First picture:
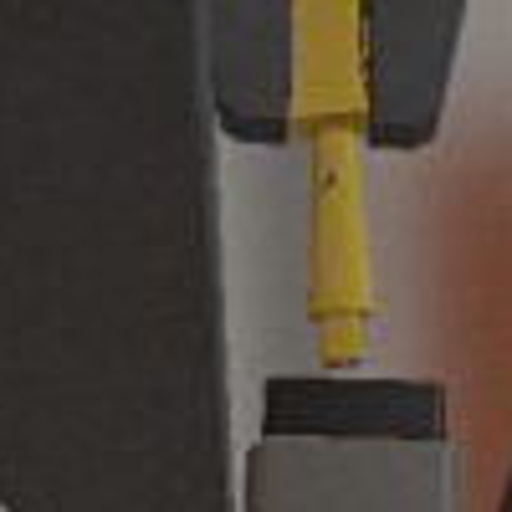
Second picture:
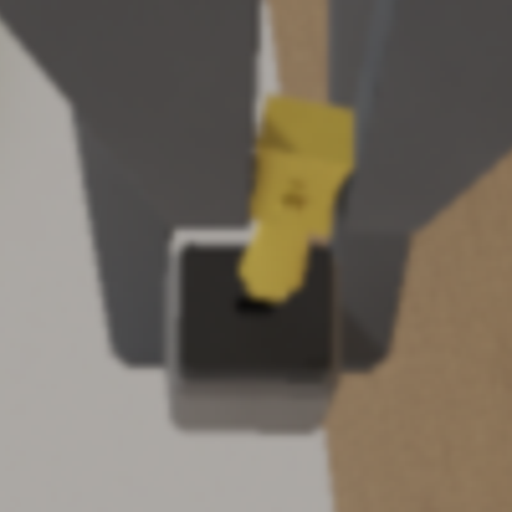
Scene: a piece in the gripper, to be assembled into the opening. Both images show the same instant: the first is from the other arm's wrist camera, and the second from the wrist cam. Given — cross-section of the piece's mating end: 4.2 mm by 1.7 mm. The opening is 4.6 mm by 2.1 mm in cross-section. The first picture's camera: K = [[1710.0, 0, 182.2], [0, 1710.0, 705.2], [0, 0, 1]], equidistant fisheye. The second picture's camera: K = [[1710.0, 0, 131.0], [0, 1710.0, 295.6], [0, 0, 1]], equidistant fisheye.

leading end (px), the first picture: [341, 363]
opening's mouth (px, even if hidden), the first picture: [352, 411]
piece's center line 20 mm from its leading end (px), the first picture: [335, 195]
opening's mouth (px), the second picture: [255, 305]
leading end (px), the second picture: [266, 291]
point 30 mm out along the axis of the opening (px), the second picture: [264, 229]
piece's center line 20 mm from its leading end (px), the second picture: [282, 233]
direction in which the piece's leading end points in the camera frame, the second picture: [0.00, 0.28, 0.96]
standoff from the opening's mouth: 5 mm
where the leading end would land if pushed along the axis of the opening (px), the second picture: [265, 302]
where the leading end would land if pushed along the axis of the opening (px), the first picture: [341, 409]

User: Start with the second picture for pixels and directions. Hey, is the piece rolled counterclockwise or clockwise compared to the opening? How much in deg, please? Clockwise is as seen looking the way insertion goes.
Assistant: Can't tell exactly from this view: somewhere between 39° clockwise and 6° clockwise. A closer look or another angle would help.

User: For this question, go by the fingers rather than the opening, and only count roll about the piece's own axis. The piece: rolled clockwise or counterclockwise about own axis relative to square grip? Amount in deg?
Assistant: Hard to tell from this view: probably between 34° clockwise and 1° clockwise. I'd look again from closer, or from another side.

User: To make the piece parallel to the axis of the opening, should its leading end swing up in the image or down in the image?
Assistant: up

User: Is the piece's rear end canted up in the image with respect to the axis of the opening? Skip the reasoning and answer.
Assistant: yes

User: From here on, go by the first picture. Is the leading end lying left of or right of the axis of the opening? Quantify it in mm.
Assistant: 1 mm left

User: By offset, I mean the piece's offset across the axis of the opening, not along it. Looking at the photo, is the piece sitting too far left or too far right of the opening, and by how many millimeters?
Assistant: Too far left, 1 mm
